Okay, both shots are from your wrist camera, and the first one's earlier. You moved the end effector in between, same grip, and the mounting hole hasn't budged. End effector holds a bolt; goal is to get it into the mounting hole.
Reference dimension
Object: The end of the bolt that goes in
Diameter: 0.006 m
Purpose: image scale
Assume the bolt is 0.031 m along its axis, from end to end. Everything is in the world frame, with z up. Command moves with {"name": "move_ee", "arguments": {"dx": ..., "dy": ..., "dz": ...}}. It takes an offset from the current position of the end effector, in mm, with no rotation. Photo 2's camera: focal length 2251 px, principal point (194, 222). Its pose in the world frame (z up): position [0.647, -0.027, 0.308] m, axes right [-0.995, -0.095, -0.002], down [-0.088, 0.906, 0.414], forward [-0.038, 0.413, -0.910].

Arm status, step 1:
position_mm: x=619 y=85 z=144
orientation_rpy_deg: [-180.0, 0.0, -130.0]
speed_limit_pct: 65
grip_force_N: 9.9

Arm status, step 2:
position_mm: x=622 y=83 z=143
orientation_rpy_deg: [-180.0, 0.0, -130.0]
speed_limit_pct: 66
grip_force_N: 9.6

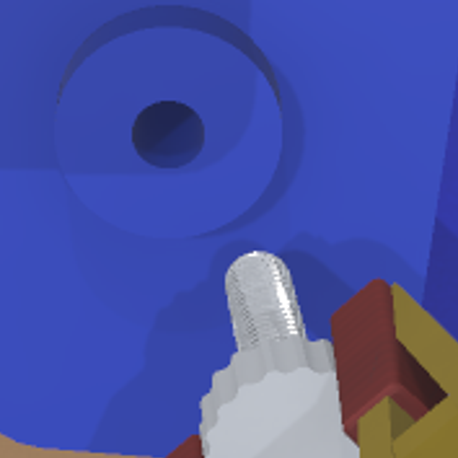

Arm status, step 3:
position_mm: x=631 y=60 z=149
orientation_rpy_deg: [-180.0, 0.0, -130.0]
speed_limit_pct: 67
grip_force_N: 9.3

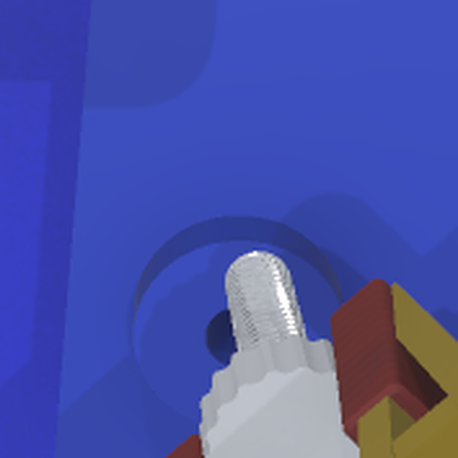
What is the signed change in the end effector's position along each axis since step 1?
x=12 y=-25 z=5
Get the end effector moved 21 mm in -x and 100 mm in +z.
{"name": "move_ee", "arguments": {"dx": -21, "dy": 0, "dz": 100}}
